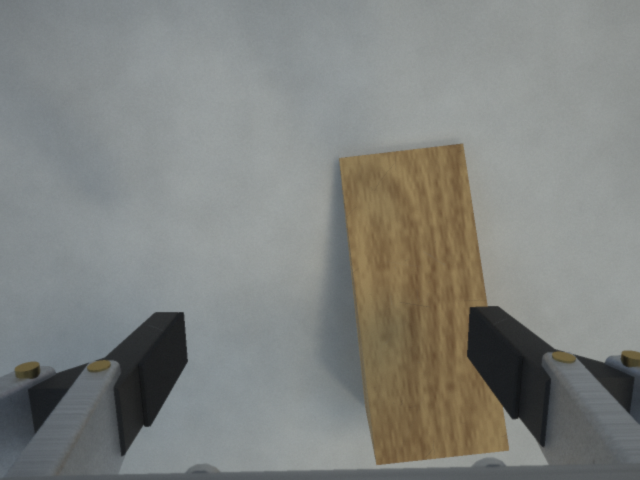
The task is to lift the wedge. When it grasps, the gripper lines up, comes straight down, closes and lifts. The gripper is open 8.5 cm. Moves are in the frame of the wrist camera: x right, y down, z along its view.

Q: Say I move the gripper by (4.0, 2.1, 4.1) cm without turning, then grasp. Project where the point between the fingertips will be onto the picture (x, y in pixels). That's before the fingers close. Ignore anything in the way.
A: (428, 365)

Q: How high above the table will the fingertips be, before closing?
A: 1.9 cm

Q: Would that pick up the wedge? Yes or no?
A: Yes

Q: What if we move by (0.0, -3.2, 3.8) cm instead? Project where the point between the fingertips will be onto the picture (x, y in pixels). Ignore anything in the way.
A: (325, 232)

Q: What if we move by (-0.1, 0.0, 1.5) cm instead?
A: (325, 325)
